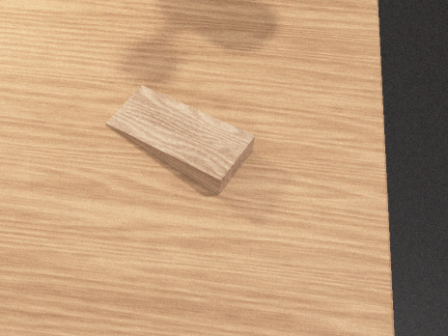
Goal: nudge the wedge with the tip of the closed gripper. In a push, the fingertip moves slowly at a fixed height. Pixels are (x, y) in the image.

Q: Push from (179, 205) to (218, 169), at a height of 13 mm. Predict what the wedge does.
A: It slides, and turns counterclockwise by about 25° (seen from above).
